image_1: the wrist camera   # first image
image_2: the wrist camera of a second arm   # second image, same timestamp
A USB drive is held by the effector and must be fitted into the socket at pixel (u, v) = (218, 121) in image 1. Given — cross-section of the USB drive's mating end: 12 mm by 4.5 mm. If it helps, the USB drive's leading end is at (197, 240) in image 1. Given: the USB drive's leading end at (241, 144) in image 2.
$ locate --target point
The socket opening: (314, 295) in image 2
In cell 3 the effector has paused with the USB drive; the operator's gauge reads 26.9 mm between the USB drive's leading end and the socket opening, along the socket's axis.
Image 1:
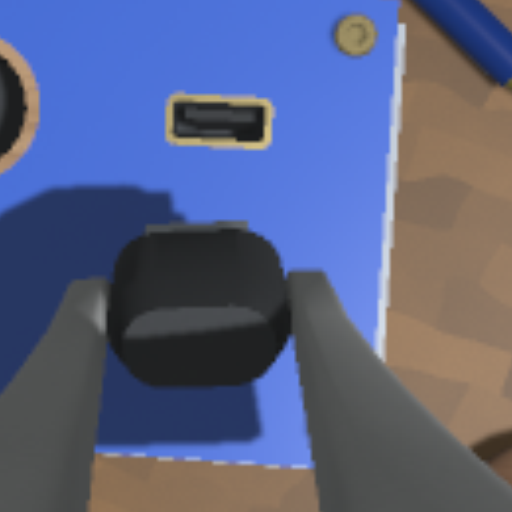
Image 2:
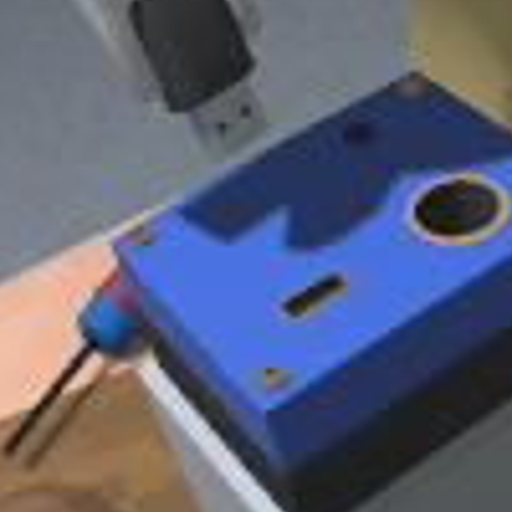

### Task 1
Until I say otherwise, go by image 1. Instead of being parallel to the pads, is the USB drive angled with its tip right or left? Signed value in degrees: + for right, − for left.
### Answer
0

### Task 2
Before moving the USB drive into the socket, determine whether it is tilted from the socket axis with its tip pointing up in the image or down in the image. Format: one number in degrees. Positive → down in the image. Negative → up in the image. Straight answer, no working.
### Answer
-20

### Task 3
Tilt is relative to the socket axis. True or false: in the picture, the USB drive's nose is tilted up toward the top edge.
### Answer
True
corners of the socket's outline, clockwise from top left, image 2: (280, 305), (333, 272), (348, 285), (294, 318)
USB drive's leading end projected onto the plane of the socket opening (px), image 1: (205, 248)

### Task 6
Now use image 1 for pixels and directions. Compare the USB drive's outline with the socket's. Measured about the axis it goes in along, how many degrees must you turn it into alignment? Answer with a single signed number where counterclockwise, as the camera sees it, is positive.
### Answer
-6 degrees

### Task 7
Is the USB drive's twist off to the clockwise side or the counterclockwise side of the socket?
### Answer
counterclockwise
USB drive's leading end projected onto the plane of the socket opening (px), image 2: (270, 249)
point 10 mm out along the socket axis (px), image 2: (304, 257)

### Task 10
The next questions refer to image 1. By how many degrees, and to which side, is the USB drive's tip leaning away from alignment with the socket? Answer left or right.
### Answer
3 degrees, left

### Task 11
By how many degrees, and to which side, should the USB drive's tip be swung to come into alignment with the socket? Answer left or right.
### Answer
3 degrees, right
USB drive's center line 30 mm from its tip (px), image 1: (198, 334)

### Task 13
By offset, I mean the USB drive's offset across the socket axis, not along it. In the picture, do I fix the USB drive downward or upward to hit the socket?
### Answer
Fix it upward in the picture.

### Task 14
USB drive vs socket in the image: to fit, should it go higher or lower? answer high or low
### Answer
high
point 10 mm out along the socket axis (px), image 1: (216, 111)
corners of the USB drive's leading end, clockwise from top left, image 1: (145, 223), (248, 219), (249, 256), (147, 260)

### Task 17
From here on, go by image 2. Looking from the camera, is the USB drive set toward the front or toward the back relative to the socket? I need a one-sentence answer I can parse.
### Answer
It is set toward the back.

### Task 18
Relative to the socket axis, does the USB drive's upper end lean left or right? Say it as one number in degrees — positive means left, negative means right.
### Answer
11

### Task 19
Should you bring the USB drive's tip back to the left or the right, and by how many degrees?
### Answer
The left, 11°
